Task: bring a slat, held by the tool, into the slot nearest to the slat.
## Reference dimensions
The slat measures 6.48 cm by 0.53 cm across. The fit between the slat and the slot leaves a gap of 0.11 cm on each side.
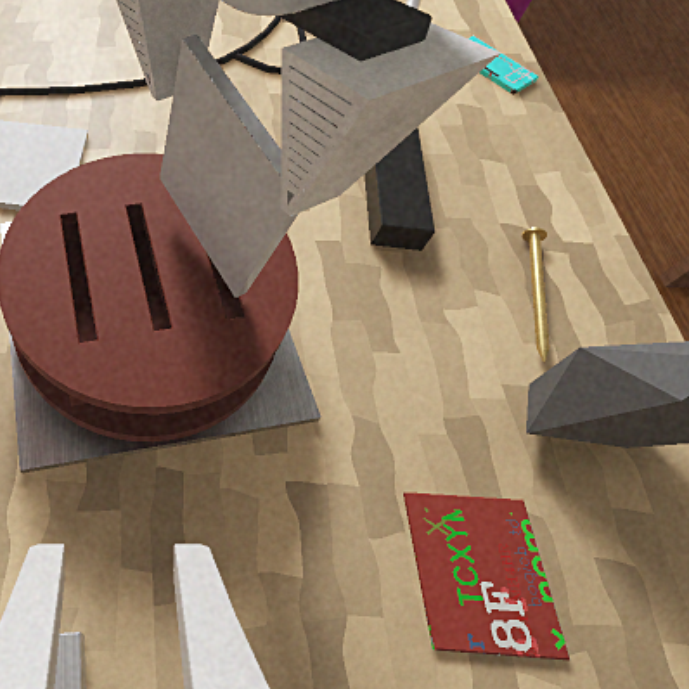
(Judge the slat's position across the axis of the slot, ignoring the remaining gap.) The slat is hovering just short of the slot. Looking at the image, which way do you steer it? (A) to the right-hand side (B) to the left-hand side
A
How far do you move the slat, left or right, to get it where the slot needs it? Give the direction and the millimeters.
7.9 mm right
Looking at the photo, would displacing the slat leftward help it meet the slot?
No
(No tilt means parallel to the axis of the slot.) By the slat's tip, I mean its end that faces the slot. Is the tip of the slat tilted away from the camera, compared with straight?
Yes
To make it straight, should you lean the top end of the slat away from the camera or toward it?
away
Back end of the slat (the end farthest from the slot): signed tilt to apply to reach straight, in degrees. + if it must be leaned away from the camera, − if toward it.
11°
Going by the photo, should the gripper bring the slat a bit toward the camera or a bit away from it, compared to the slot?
A bit toward the camera, 1.7 mm.
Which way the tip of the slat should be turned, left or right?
It should be turned to the right.
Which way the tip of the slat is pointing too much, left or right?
It points too much to the left.
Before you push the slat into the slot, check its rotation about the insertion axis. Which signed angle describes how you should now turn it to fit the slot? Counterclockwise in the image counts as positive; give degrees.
-18°
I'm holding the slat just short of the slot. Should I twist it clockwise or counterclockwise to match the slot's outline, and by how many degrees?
Clockwise, 18 degrees.
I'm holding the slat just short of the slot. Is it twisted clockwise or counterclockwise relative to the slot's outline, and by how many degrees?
Counterclockwise, 18 degrees.
